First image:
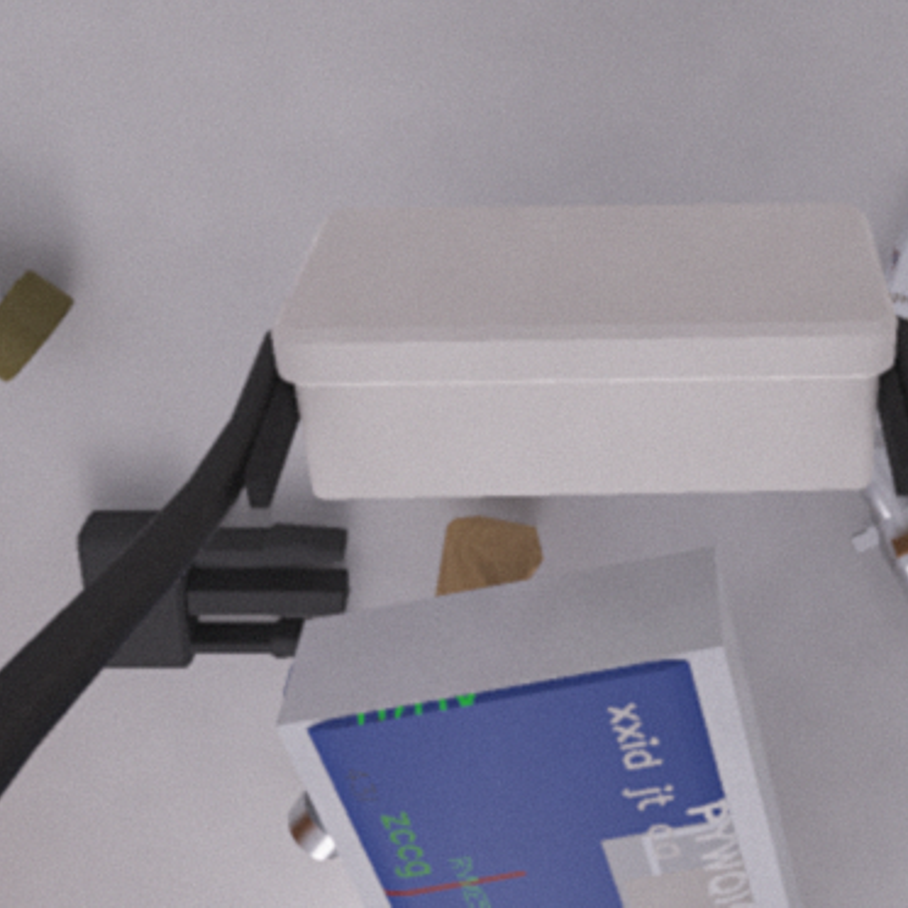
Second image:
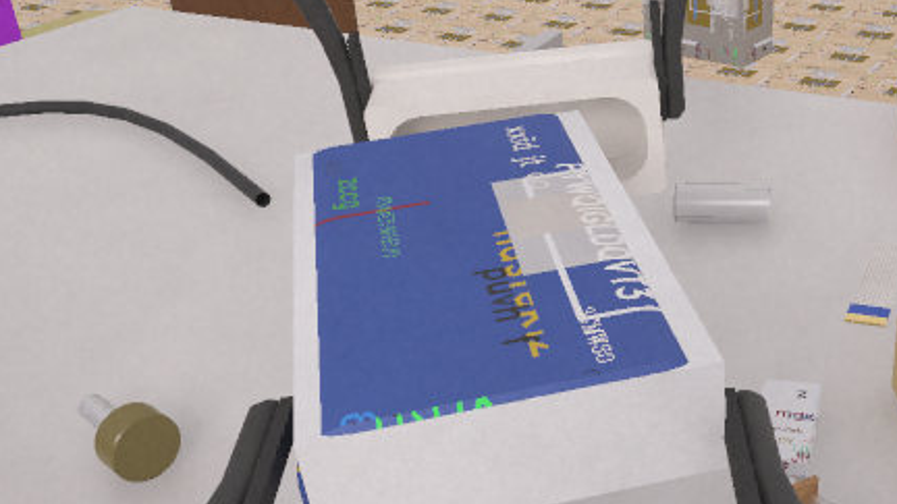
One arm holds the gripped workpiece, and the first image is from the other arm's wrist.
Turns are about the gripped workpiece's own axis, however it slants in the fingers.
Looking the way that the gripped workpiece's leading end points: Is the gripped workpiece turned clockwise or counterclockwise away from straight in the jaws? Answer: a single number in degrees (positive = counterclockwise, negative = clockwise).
5
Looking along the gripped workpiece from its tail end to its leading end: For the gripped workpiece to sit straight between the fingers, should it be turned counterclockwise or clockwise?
Clockwise
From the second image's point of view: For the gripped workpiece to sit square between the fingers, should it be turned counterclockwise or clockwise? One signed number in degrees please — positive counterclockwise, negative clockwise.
-5
